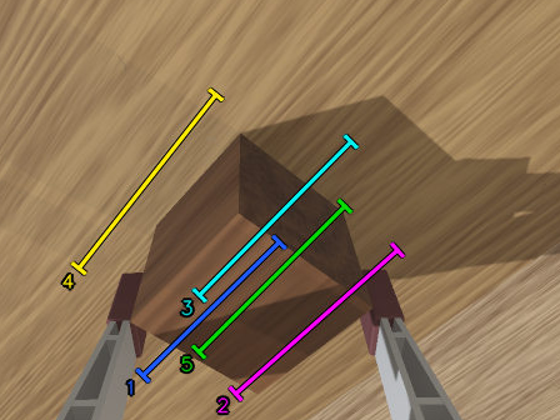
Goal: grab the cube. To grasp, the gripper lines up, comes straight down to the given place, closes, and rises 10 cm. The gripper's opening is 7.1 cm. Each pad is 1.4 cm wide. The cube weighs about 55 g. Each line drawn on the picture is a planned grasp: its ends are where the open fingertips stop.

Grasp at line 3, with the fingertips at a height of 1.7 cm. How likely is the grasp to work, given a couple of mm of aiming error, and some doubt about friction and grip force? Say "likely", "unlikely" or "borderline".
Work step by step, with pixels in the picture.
Open fingertips: (199, 295) and (350, 141)
Way in: clear.
The fingers overlap it by 2.8 cm from their tips.
Width at the pads: 4.4 cm
Once gripped, the pads press on it head-on.
Weight: about 55 g
Center of mass: (249, 260), 0.1 cm horizontally from the middle of where it's gripped
The pads can hold that.
Answer: likely
